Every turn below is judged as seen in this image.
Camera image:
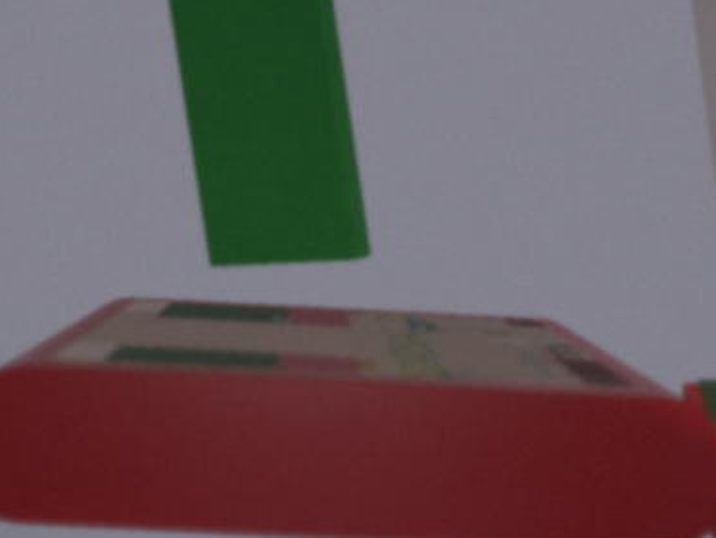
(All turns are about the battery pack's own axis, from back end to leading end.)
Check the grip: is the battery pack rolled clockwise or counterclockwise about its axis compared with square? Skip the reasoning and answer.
Clockwise
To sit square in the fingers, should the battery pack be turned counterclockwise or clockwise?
Counterclockwise
